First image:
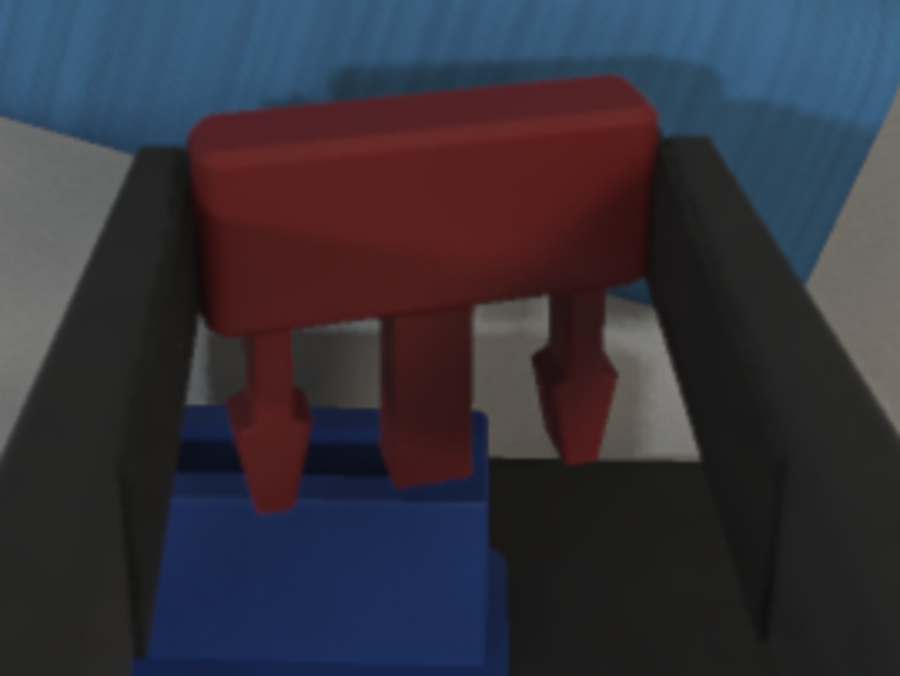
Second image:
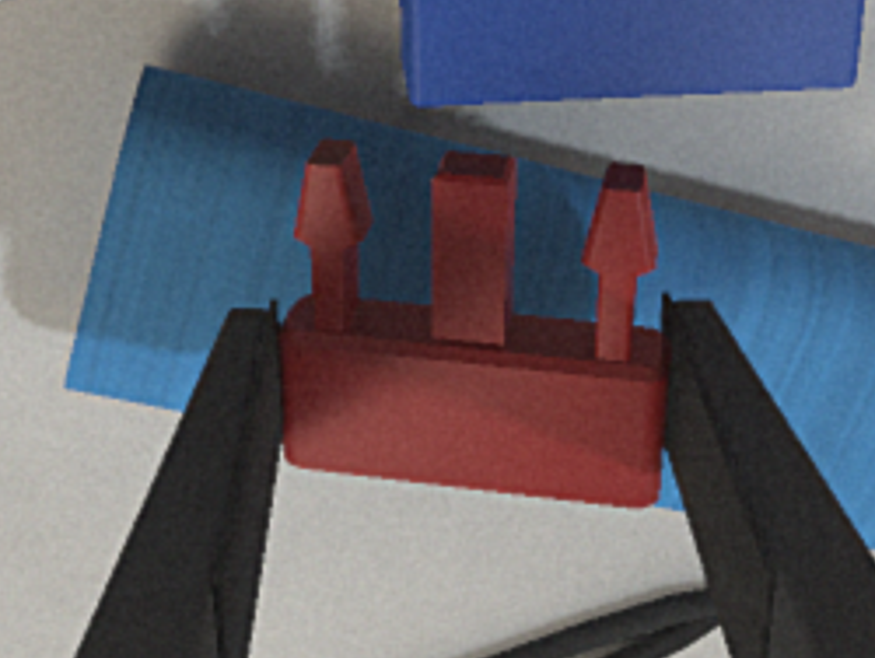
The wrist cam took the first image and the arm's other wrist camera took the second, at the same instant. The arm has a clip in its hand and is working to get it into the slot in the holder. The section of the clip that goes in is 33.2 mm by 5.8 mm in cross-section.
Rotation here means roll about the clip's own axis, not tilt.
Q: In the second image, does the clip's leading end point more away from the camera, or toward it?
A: Toward
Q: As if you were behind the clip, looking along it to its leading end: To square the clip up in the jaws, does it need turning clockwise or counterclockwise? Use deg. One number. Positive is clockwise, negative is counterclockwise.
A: 12
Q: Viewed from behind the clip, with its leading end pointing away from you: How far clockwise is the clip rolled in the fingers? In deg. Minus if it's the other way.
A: -12
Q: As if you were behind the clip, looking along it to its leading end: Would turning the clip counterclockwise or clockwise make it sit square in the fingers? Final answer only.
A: Clockwise
